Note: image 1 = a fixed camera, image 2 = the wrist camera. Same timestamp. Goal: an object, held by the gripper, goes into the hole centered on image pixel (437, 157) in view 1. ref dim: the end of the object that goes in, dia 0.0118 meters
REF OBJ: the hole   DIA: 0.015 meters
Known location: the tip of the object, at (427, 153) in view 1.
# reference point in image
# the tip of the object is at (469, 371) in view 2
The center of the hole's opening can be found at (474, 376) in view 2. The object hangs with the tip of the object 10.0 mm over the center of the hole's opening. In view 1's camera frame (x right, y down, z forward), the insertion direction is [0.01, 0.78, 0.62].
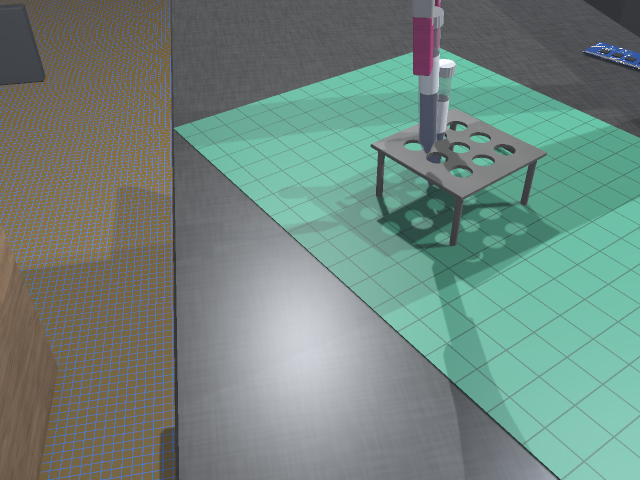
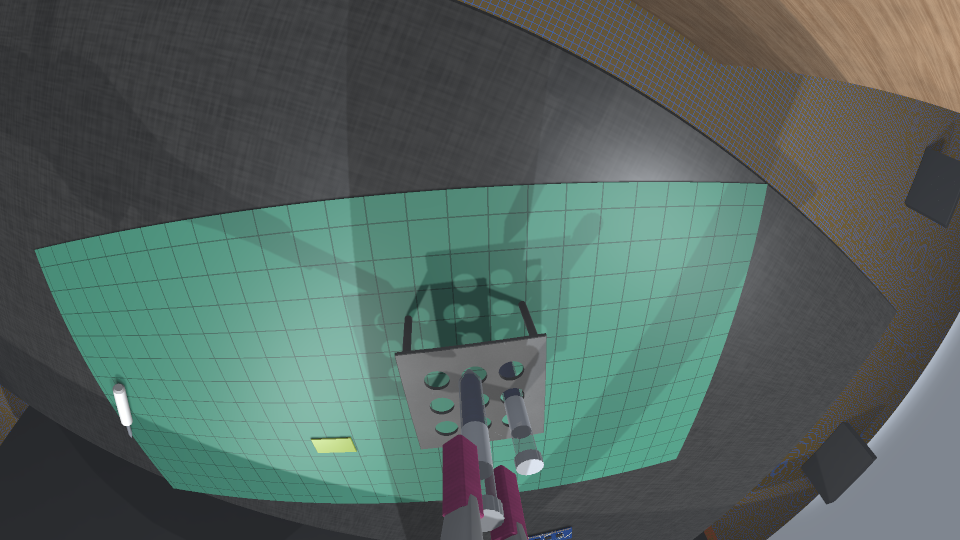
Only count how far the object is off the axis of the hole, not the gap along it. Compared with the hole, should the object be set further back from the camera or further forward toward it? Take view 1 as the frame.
Further back

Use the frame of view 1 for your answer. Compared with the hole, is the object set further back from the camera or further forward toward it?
Further forward

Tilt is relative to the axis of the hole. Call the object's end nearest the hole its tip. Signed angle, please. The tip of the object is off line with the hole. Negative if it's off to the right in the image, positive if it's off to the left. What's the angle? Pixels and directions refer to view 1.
-4°

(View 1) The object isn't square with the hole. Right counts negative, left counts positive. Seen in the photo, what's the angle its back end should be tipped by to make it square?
-4°

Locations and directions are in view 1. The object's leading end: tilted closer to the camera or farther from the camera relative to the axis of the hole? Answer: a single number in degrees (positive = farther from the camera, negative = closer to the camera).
7

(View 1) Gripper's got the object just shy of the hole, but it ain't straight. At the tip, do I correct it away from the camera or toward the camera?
Toward
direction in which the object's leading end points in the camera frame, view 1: [0.10, 0.71, 0.70]
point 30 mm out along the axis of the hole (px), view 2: (480, 414)
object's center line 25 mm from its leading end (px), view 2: (471, 399)
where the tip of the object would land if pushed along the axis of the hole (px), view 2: (467, 359)
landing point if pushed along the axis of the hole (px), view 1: (425, 166)

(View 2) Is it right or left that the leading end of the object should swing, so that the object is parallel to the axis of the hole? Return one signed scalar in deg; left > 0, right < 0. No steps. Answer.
2
